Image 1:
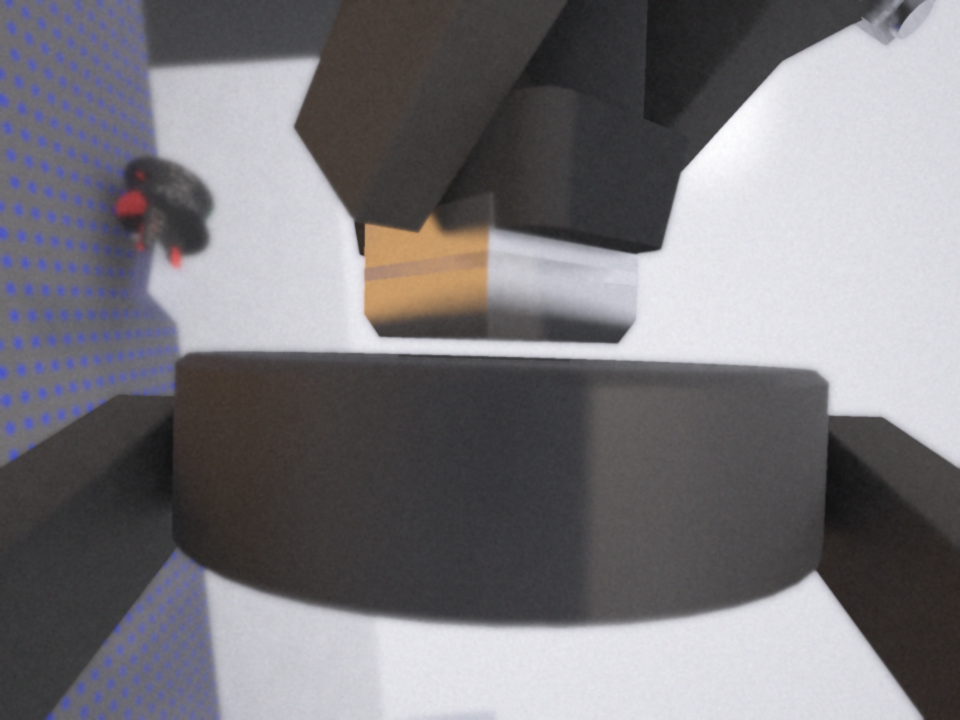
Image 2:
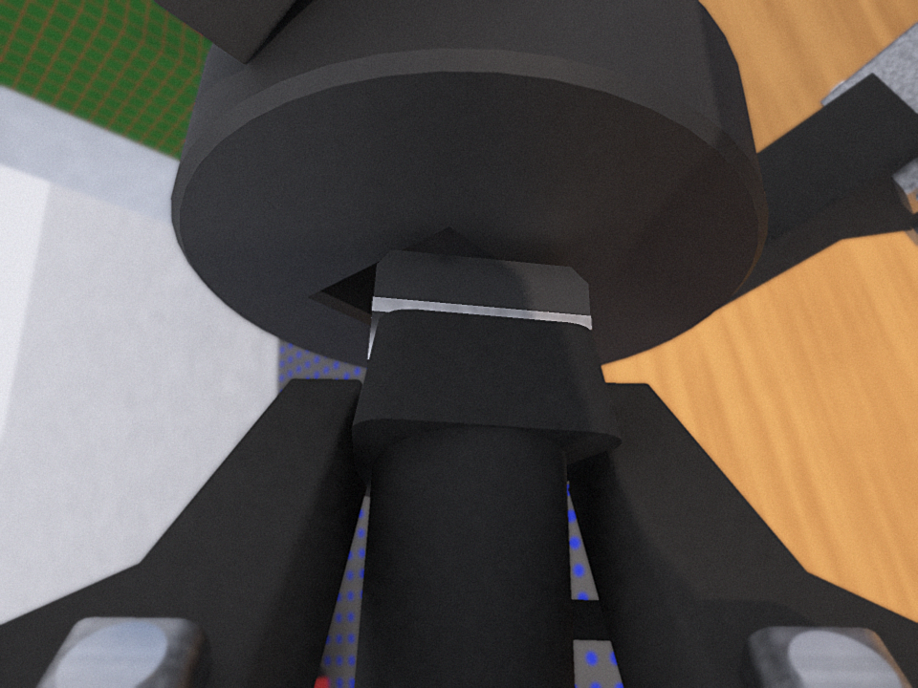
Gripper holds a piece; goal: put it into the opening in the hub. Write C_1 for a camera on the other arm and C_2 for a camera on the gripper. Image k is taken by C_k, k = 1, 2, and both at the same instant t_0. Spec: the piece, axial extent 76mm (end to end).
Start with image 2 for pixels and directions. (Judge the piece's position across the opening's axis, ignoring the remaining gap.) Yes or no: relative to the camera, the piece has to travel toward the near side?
No

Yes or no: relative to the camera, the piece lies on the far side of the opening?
No

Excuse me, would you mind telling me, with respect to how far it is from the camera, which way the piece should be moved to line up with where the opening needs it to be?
Farther from the camera

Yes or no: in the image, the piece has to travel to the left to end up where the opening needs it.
Yes

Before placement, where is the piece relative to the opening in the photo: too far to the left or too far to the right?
It's too far to the right.

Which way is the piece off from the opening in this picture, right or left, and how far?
Right, 3.1 mm

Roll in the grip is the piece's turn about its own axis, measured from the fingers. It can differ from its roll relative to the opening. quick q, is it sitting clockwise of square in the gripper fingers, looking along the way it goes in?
yes

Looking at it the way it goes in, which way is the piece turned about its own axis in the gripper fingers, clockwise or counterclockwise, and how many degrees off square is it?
7° clockwise
